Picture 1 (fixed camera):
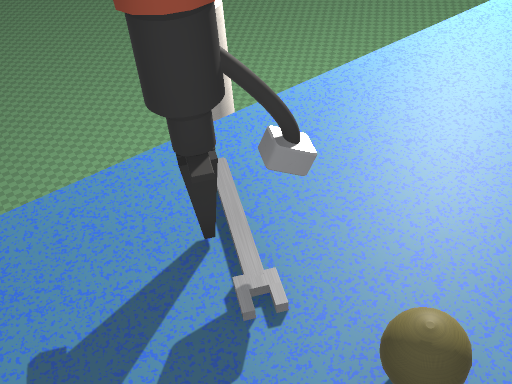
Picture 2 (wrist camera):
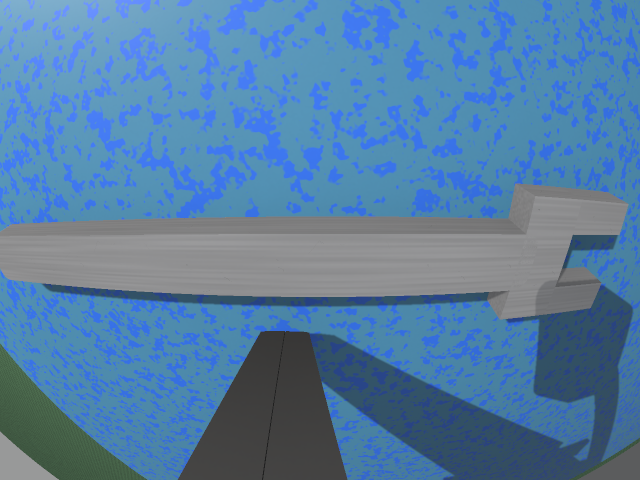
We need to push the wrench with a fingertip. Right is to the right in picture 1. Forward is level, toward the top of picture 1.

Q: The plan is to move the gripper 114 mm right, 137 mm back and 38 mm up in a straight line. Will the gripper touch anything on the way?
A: No.
